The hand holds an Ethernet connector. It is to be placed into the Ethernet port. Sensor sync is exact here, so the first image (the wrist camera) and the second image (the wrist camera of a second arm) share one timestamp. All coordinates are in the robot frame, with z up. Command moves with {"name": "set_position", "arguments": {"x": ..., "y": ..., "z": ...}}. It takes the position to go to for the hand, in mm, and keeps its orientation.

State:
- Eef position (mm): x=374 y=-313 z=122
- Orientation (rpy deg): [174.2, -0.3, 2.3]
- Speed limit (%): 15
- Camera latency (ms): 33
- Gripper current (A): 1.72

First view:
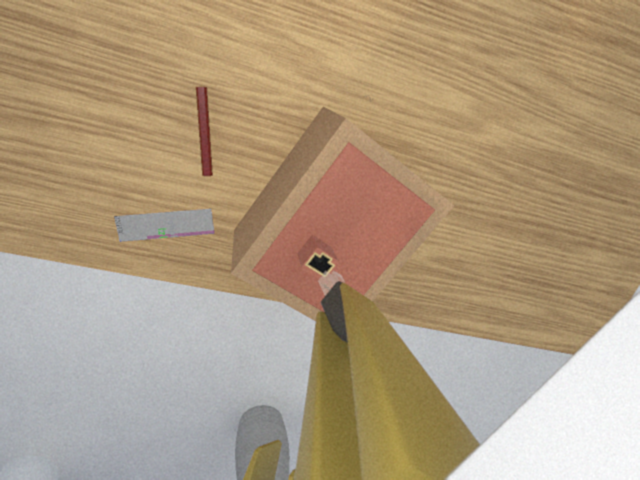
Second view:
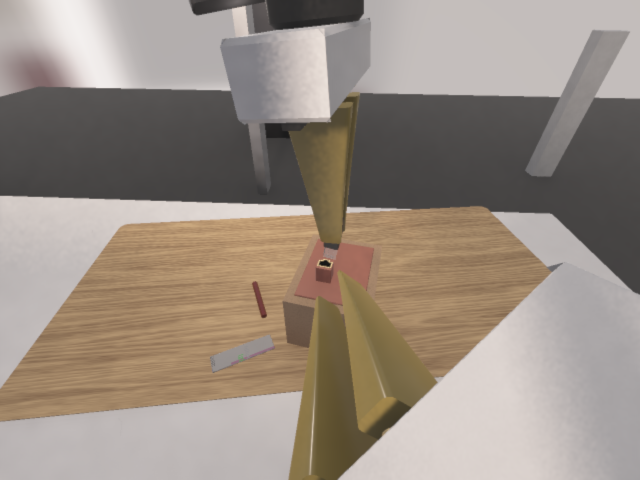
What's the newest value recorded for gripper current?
1.72 A
